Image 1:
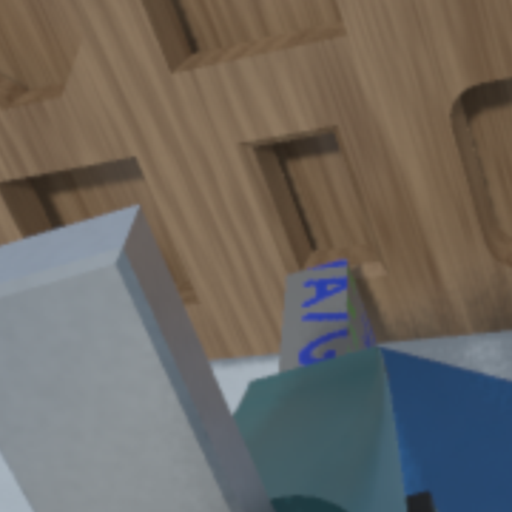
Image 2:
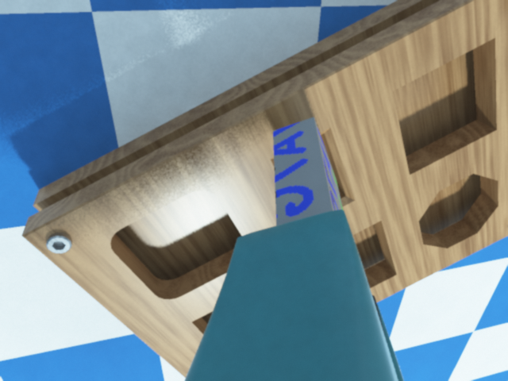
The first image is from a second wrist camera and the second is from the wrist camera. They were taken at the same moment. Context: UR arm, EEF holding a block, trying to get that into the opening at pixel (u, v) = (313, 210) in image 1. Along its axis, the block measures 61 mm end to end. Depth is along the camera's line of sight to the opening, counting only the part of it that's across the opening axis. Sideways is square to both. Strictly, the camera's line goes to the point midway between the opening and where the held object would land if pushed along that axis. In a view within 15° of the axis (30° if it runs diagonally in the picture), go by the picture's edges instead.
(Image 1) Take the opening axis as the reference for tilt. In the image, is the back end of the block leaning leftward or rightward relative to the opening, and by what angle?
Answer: Rightward, 12°
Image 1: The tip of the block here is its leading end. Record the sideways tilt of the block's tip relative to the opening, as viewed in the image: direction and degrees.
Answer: Left, 12°
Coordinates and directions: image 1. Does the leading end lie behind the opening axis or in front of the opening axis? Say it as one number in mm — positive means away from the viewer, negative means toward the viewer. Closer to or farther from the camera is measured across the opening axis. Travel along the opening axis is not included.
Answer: 9.4
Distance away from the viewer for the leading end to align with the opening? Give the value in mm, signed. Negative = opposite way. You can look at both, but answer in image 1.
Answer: -9.4
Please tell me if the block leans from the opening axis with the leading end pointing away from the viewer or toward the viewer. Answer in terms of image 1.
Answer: away
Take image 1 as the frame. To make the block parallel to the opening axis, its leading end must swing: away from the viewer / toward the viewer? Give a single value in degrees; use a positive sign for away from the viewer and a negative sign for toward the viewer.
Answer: -13
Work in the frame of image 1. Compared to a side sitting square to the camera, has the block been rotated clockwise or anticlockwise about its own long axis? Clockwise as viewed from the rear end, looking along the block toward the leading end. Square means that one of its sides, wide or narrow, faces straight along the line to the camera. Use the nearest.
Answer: anticlockwise
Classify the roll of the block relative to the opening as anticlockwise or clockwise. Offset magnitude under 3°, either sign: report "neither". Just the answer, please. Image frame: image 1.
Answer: neither
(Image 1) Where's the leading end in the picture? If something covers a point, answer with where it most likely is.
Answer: [335, 315]
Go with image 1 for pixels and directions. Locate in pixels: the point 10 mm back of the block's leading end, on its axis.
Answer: [335, 352]
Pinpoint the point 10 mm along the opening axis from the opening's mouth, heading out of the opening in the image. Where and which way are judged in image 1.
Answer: [291, 246]
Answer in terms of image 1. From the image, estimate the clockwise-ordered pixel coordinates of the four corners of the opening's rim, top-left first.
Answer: [248, 151], [331, 136], [376, 267], [297, 277]
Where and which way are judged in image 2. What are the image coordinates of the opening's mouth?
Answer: [315, 181]
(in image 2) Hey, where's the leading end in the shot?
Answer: [305, 154]
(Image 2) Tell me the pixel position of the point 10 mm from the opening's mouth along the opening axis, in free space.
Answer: [332, 203]
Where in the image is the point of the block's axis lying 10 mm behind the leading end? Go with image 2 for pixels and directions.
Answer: [310, 183]
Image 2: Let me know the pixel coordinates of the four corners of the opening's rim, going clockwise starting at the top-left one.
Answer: [278, 161], [326, 135], [348, 199], [306, 221]
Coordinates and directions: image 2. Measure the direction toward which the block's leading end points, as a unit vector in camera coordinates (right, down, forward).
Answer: [0.02, -0.65, 0.76]
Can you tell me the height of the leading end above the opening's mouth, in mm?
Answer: 7.0 mm
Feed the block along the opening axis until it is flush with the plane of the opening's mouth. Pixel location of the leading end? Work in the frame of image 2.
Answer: [294, 140]
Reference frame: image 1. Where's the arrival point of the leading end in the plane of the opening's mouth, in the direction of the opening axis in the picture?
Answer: [348, 288]
